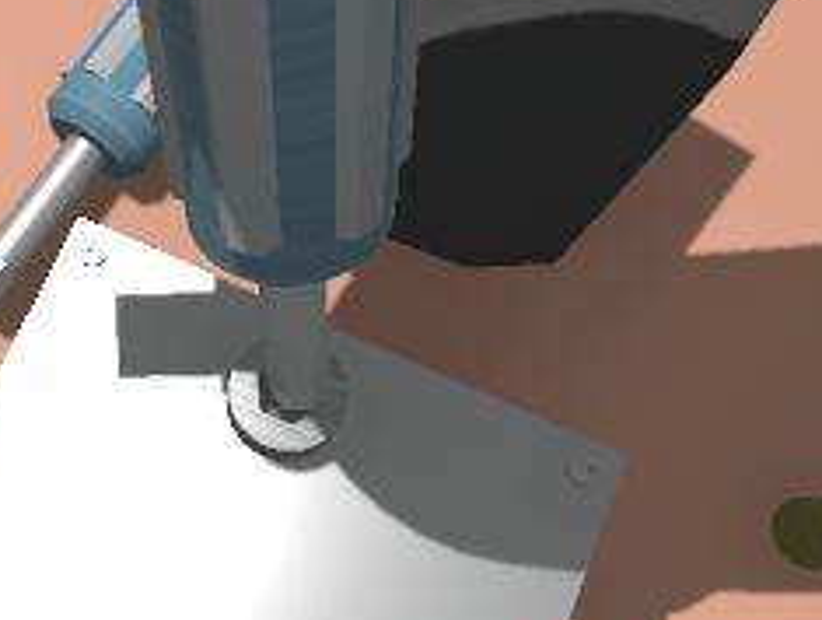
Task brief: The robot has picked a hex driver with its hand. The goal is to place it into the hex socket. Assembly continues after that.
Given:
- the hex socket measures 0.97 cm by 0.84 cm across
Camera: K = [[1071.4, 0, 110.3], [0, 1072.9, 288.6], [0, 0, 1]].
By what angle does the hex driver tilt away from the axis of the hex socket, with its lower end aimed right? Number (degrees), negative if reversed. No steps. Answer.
6

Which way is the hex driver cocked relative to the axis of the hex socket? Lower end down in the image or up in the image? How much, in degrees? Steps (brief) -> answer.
Lower end at (298, 389)
50 mm back along its center line: (286, 163)
If it were straight, that would be at (342, 296)
The difference has a component of 144.6 px up in the image
At about 8.42 px/mm, that's 144.6 / 8.42 = 17.2 mm
Its rear end leans asin(17.2 / 50) = 20° that way, so its lower end points down in the image
Final answer: 20 degrees down

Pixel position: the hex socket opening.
(288, 391)

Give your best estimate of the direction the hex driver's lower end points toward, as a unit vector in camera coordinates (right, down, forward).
[0.16, 0.60, 0.79]

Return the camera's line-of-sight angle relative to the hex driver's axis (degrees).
31

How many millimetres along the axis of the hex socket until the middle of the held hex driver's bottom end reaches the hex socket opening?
Can't tell exactly from nearly end-on: about 0 to 9 mm. A look from the side would help.

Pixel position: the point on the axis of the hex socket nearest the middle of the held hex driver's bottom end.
(289, 388)
